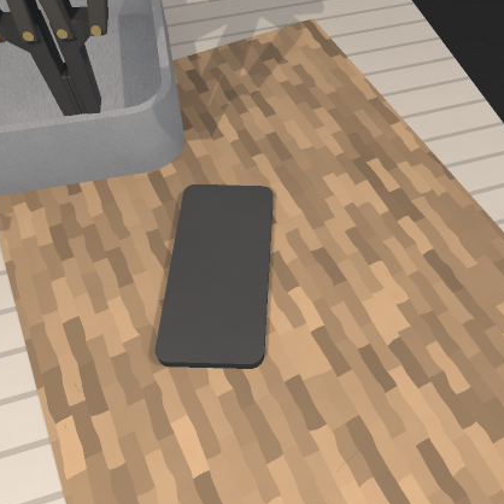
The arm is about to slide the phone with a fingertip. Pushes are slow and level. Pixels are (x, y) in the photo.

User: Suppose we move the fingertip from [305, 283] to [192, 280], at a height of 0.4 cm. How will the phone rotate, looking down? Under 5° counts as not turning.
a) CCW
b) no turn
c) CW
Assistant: c
